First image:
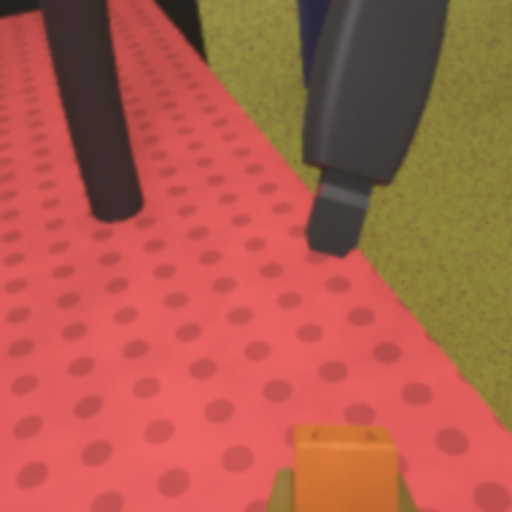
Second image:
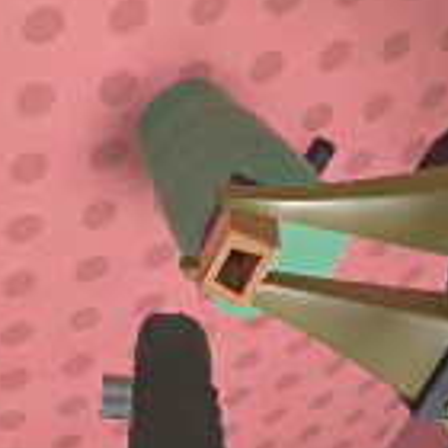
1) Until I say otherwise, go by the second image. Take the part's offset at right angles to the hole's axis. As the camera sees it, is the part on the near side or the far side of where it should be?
the near side
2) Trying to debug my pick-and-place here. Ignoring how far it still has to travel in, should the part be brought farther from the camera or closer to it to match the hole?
Farther
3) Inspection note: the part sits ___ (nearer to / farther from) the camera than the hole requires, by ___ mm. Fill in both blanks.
Nearer to, 1 mm
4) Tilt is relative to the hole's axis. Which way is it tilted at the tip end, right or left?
left
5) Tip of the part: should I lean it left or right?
Right.
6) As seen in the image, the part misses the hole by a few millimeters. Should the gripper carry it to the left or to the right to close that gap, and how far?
To the right, 9 mm
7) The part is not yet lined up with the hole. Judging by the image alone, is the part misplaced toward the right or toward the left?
Toward the left
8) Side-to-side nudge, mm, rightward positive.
9 mm
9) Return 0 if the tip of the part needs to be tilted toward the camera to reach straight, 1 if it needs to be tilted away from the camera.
0
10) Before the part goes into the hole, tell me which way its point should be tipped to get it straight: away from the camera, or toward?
Toward
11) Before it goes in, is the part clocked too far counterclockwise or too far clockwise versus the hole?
counterclockwise
